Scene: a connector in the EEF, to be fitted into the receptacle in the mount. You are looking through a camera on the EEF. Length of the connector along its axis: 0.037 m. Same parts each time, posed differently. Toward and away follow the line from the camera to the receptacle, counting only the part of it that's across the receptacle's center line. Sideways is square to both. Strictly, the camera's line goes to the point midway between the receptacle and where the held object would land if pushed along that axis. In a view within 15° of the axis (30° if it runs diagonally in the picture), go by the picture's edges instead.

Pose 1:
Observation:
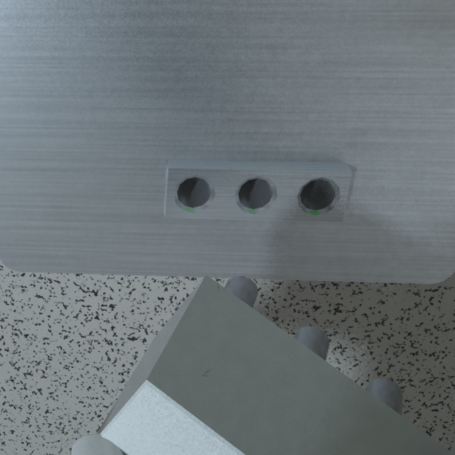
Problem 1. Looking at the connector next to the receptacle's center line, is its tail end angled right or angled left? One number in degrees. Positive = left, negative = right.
+18
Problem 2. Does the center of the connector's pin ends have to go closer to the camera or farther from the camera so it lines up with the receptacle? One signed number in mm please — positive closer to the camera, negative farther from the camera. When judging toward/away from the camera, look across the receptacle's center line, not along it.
+2.5
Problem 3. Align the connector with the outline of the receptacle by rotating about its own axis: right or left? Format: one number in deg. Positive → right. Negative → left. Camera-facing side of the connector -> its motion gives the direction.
-28
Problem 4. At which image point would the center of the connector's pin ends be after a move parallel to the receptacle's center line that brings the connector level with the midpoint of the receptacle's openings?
[254, 207]

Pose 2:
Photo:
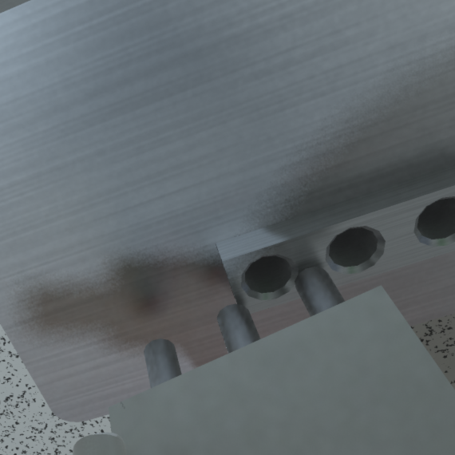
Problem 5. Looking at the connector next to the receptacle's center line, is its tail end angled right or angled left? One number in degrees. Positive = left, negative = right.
-1
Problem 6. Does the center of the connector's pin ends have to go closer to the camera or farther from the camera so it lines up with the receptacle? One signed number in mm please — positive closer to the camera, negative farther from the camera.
+1.5
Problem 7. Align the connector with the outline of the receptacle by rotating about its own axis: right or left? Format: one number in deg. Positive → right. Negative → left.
+9
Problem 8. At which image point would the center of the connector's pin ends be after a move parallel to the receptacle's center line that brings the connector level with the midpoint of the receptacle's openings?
[231, 311]

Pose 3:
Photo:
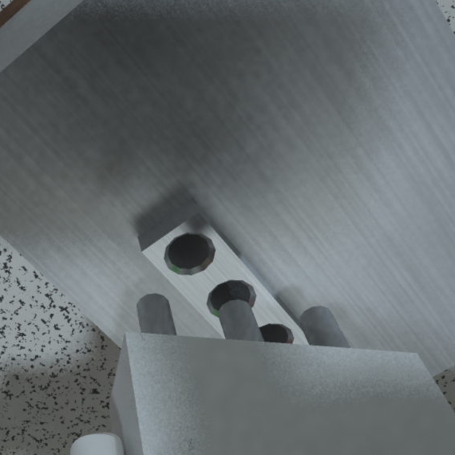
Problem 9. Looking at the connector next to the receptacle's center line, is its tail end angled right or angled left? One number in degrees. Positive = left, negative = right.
+2
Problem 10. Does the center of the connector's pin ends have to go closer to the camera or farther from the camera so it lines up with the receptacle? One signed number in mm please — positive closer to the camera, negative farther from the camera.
-7.8
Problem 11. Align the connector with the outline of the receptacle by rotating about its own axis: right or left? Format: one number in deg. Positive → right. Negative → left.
+44
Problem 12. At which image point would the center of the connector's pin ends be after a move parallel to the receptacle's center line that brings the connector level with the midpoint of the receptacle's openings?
[215, 265]

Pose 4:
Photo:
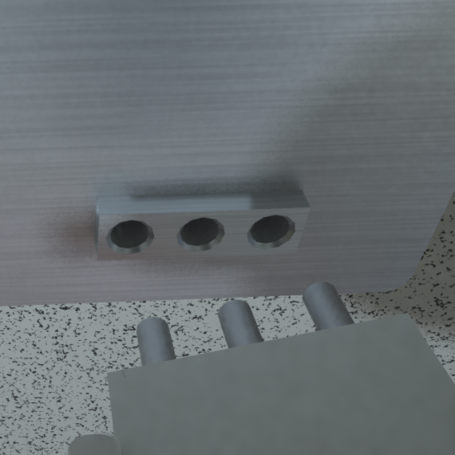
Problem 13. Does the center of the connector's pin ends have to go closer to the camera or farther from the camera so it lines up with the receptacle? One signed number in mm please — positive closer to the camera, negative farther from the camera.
-3.9
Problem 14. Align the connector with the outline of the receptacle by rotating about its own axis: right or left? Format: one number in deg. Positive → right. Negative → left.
+14
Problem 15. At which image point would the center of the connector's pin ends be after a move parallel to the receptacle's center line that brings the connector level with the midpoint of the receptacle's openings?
[205, 216]

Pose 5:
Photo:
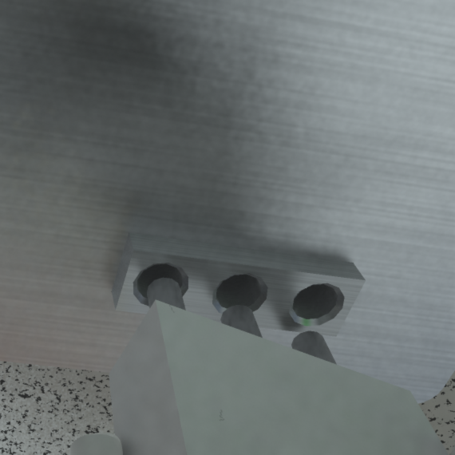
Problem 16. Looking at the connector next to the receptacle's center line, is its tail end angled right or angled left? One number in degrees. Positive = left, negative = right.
+2
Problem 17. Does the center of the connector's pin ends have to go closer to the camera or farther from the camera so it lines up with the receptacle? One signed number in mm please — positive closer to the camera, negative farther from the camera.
+2.0
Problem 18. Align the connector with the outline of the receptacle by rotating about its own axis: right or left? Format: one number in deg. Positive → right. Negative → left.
-12
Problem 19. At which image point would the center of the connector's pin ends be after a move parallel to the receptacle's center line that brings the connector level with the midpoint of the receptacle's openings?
[233, 309]
